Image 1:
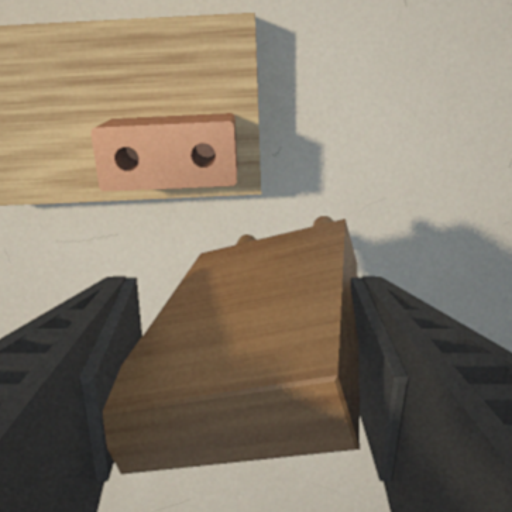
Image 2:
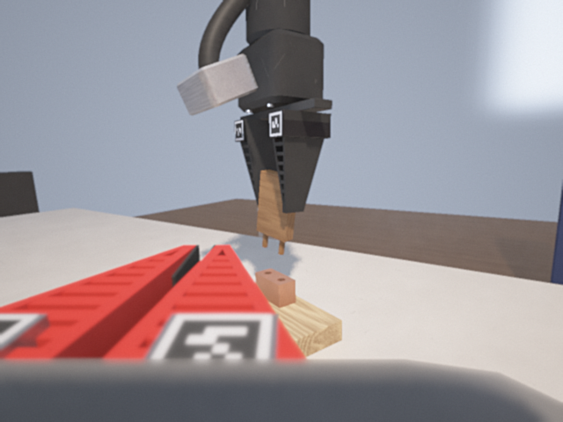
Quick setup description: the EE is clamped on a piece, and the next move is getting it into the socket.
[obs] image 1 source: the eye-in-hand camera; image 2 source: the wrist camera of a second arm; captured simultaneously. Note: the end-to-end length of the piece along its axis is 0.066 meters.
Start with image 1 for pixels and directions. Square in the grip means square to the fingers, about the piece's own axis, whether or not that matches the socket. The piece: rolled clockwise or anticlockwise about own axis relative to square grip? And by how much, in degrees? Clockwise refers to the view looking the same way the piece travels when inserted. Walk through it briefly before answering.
Across its tip, its midline runs from (238, 245) to (334, 222)
Square in the fingers, that would run from (236, 231) to (336, 238)
So it's rolled about 18° anticlockwise
=> anticlockwise, 18 deg

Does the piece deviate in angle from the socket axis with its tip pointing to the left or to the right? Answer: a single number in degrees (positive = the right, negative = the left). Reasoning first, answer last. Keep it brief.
Tip at (285, 234)
50 mm back along its center line: (243, 356)
If it were straight, that would be at (311, 352)
The difference has a component of 67.4 px to the left
At about 7.03 px/mm, that's 67.4 / 7.03 = 9.6 mm
Its back end leans asin(9.6 / 50) = 11° that way, so its tip points to the right
=> 11

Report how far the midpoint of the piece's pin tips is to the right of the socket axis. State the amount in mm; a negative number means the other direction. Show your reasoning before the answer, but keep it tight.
Tip at (285, 234), socket at (164, 157)
Gap along the axis ≈ 10.6 mm
Pushed straight in, it lands at (282, 220)
Its miss has a component of 116.4 px to the right
Scale that way ≈ 4.09 px/mm
Offset = 116.4 / 4.09 = 28.5 mm
=> 28.5

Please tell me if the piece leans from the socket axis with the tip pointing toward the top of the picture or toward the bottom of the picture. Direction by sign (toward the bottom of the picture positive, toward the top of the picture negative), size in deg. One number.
-2

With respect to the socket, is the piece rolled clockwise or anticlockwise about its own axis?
anticlockwise

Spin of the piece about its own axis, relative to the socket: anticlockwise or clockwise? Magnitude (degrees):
anticlockwise, 16 deg

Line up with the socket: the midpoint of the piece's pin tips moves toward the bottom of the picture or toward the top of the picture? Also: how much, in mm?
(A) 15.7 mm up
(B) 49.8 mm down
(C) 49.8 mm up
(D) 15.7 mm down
A
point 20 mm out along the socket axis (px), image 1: (150, 176)
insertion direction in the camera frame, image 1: [0.00, -0.38, 0.93]
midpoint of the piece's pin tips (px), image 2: (272, 250)
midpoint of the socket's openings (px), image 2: (274, 276)
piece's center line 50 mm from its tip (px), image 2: (278, 193)
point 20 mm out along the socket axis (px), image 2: (273, 250)
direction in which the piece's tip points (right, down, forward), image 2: [-0.10, 0.94, 0.33]
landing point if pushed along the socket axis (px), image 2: (273, 262)
